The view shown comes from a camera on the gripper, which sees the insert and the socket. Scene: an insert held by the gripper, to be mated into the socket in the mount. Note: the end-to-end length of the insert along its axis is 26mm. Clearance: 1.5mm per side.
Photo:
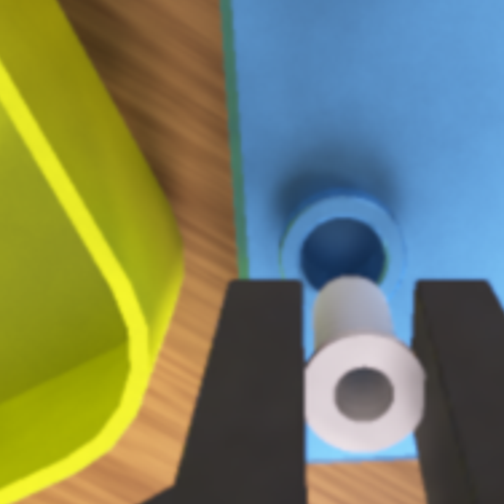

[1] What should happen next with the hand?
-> It's lined up and straight, so guide it straight in.
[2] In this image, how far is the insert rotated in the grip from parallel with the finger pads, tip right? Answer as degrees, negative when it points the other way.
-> 0
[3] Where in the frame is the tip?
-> (350, 313)
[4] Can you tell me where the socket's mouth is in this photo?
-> (342, 259)
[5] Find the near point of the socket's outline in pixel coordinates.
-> (336, 218)
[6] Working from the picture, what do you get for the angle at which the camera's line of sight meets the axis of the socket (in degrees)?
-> 16°
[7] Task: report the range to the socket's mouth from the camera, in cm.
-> 15.0 cm
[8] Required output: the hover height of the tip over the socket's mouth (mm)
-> 21.4 mm
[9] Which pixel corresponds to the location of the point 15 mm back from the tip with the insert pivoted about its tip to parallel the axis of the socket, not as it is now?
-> (357, 356)
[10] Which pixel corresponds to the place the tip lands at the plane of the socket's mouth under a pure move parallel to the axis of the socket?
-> (342, 266)
